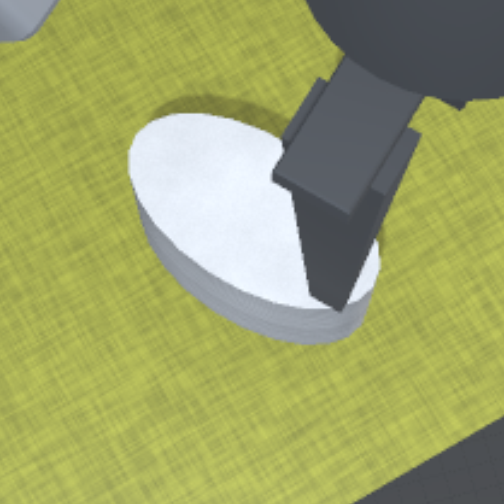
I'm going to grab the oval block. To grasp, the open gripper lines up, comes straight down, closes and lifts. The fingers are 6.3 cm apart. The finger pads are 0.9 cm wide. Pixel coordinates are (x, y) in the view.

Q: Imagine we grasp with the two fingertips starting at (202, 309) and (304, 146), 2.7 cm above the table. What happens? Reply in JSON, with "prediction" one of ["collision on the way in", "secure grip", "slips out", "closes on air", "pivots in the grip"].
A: {"prediction": "secure grip"}
